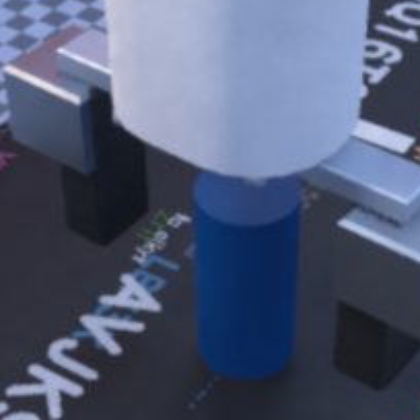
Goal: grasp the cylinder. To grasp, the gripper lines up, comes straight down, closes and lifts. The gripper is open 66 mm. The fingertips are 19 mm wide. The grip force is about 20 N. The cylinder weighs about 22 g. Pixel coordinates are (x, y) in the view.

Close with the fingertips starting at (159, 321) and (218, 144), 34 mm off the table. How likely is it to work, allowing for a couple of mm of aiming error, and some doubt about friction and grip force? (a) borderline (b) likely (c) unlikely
a
